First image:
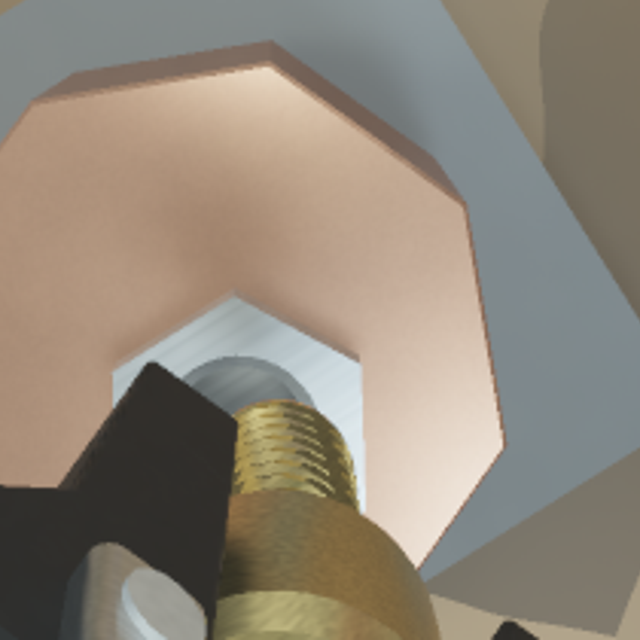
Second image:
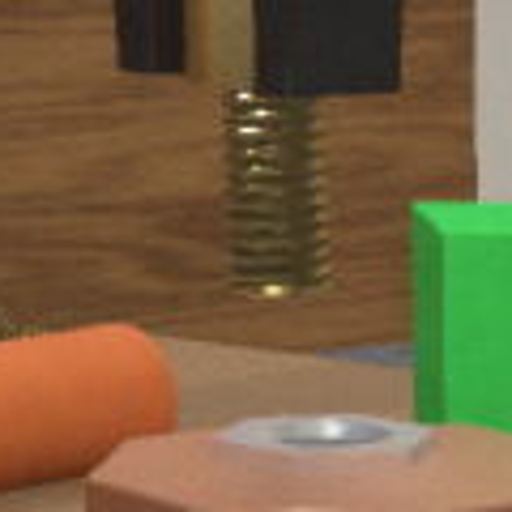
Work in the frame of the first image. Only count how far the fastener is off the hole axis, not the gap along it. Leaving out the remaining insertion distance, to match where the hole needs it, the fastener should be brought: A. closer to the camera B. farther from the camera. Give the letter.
B
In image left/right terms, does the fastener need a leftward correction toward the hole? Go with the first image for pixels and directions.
Yes
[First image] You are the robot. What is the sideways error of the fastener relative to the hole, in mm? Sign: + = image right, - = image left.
+4.5 mm
